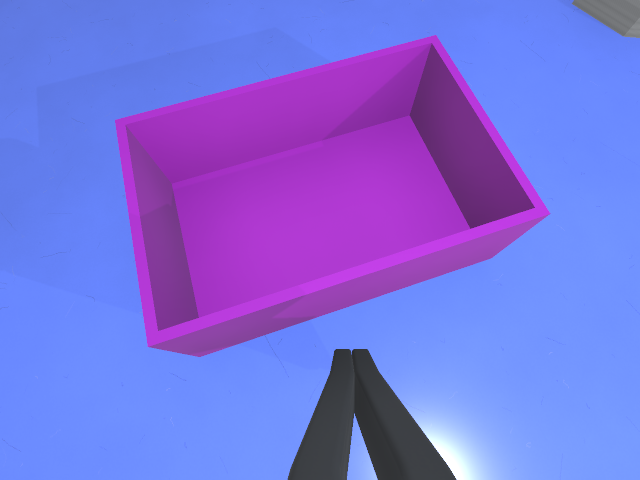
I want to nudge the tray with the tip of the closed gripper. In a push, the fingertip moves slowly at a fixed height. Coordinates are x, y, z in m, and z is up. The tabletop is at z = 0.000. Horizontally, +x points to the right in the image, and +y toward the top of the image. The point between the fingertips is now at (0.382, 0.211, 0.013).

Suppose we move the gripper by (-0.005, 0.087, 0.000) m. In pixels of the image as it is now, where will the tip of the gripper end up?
(336, 188)

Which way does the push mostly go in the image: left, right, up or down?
up

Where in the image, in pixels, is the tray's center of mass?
(319, 201)

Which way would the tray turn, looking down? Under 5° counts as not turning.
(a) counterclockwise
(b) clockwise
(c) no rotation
a
